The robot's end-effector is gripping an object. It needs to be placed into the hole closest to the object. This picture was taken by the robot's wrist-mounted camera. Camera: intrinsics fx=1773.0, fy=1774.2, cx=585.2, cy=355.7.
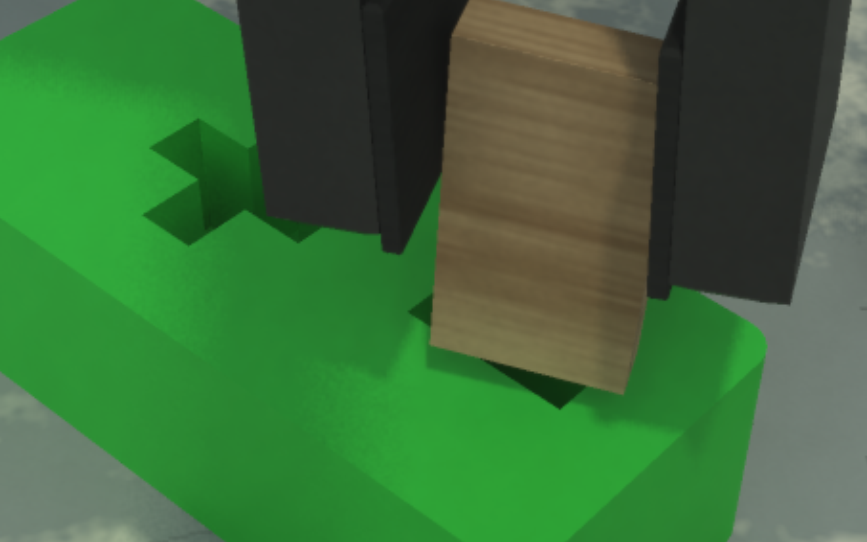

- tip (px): (534,348)
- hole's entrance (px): (504,341)
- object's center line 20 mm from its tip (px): (558,167)
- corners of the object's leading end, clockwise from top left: (447,303), (637,351), (623,395), (429,345)
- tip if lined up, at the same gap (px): (506,303)
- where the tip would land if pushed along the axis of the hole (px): (532,386)

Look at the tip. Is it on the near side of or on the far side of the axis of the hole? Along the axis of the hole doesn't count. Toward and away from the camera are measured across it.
near side

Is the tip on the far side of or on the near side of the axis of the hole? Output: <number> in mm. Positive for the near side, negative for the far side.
5

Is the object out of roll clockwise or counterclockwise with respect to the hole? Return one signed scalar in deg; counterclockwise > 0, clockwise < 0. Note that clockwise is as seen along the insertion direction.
25

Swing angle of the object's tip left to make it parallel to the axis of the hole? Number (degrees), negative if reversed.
-3
